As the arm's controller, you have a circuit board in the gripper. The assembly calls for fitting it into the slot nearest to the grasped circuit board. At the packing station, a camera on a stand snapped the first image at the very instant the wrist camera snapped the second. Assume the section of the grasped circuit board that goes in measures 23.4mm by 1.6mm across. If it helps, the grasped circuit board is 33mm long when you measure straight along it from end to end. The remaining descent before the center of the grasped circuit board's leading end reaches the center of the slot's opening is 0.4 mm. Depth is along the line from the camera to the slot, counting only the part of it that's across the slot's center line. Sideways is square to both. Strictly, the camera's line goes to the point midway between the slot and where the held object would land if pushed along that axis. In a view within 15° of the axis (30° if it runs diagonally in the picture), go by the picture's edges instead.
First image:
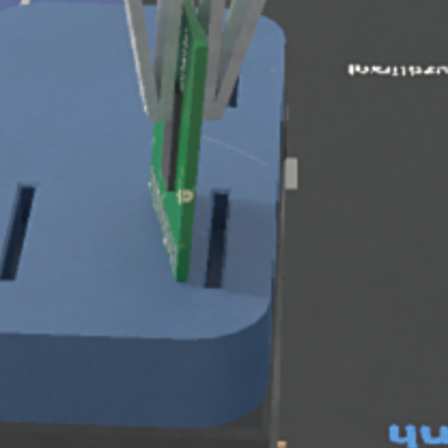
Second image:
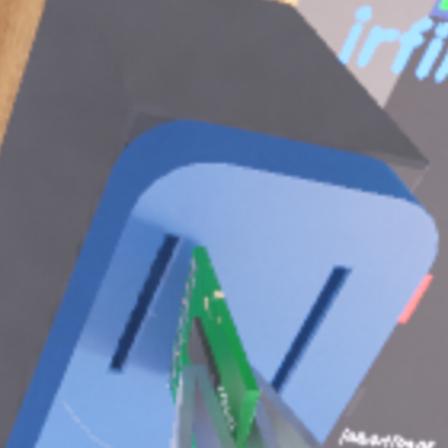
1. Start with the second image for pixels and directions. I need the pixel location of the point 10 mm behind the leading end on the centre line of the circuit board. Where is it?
[198, 355]
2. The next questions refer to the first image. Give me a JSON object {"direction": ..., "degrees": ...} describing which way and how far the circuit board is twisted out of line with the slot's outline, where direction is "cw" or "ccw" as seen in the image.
{"direction": "ccw", "degrees": 13}
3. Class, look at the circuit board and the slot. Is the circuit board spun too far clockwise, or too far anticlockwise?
anticlockwise
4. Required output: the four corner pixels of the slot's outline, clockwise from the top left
[214, 190], [228, 190], [220, 286], [204, 286]
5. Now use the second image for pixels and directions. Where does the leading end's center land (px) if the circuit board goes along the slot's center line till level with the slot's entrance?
[184, 313]
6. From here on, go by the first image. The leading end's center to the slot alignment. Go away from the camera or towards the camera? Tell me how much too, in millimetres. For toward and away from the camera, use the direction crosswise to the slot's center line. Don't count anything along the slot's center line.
0 mm
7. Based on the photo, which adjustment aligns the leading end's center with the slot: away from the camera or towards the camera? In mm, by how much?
0 mm
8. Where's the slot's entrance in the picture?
[217, 236]
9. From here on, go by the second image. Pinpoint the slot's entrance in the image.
[143, 307]
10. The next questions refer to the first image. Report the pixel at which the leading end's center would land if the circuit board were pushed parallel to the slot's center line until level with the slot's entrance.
[167, 235]
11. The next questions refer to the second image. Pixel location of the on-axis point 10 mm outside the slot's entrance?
[158, 348]
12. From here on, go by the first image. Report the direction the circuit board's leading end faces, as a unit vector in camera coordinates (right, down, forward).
[-0.09, 0.93, 0.36]
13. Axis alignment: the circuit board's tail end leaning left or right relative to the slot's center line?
right
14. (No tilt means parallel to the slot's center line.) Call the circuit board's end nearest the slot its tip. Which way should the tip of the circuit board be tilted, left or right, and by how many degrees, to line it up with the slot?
Right, 4 degrees
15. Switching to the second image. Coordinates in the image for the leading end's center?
[185, 315]
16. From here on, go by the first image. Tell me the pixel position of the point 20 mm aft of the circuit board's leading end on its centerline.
[179, 96]
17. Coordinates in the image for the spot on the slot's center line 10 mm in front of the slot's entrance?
[218, 168]
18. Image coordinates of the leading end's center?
[167, 233]
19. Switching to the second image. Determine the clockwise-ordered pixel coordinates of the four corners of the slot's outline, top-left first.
[167, 236], [180, 238], [121, 372], [109, 370]
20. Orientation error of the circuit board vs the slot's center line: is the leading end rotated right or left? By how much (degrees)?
3° right
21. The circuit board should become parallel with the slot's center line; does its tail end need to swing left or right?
right
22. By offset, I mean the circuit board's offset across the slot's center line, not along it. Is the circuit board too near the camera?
No
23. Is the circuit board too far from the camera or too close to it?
Too far from the camera, by 4 mm.
